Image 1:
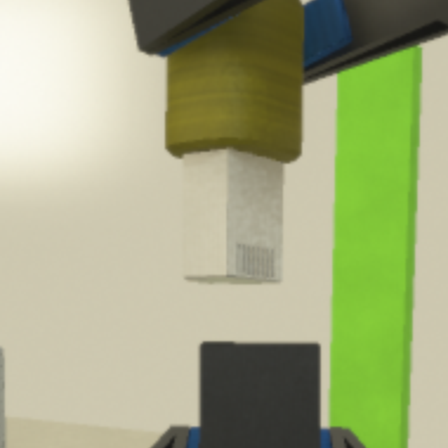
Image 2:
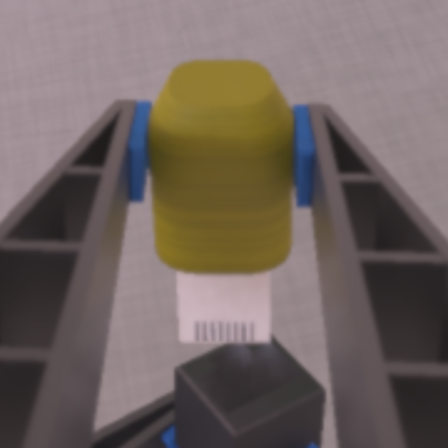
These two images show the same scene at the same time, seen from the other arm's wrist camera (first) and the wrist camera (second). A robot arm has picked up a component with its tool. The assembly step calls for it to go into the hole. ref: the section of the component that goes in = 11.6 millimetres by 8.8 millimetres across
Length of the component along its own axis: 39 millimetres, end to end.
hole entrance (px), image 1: [260, 346]
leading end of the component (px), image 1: [233, 281]
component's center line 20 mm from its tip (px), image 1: [234, 115]
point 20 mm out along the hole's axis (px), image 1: [262, 183]
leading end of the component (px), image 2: [225, 324]
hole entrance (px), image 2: [249, 376]
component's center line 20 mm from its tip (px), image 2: [222, 209]
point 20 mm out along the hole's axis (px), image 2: [254, 264]
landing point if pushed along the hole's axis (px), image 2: [223, 366]
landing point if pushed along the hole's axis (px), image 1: [232, 344]

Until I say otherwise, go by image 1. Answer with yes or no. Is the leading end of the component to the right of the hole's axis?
no

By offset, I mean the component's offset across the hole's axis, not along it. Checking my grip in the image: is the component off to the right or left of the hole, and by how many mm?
Left, 3.4 mm

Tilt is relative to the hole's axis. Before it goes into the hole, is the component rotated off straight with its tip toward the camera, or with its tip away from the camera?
It's rotated with its tip away from the camera.

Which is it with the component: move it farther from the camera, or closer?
Move it farther from the camera, 1.8 mm.

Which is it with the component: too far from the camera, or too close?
Too close to the camera, 1.8 mm.

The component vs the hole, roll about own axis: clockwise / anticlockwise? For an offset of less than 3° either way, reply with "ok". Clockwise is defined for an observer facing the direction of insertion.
clockwise

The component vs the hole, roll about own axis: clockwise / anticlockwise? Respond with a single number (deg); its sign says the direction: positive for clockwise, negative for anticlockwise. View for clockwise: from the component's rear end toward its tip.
35
